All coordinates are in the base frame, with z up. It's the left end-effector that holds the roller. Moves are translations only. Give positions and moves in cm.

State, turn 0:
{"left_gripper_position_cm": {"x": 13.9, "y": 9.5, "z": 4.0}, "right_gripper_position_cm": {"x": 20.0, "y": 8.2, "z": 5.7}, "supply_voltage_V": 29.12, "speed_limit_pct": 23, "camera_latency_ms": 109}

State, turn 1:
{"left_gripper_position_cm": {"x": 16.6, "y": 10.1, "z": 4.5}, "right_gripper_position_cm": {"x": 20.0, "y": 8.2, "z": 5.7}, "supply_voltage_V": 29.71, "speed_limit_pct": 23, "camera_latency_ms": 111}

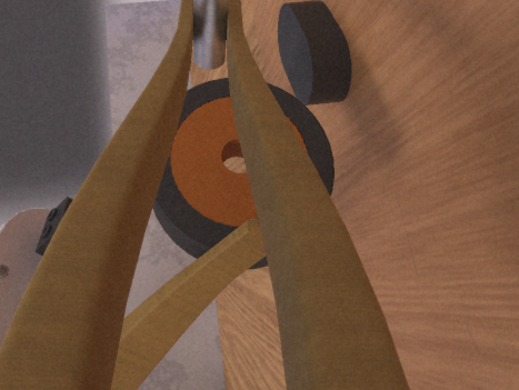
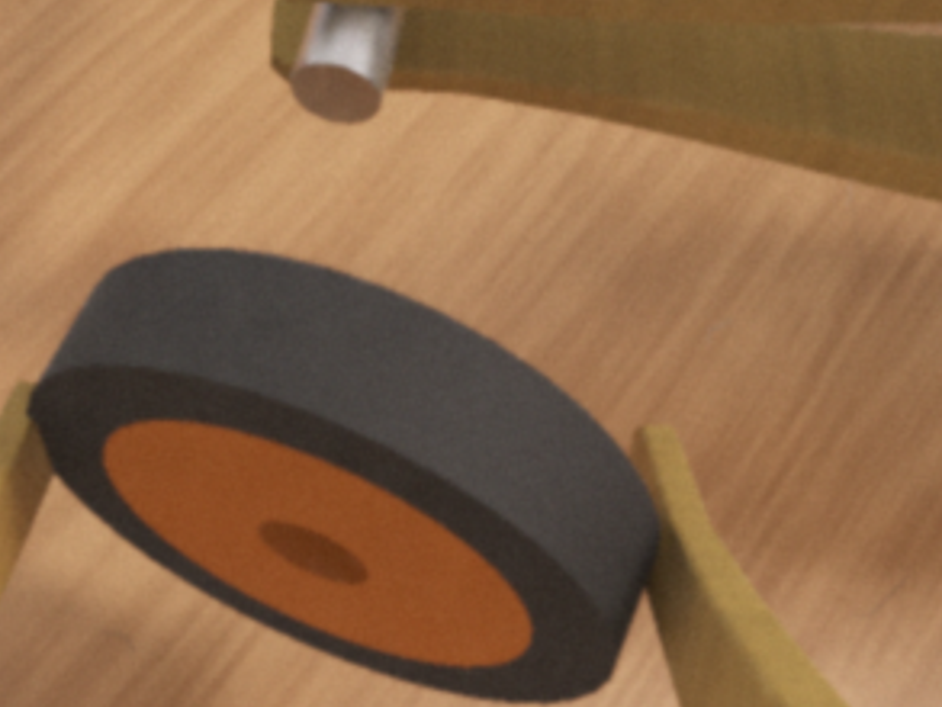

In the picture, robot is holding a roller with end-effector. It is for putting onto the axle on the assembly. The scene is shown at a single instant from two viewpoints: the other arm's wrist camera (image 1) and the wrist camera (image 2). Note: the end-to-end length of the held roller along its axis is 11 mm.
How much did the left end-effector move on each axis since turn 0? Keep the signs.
{"x": 2.7, "y": 0.6, "z": 0.5}
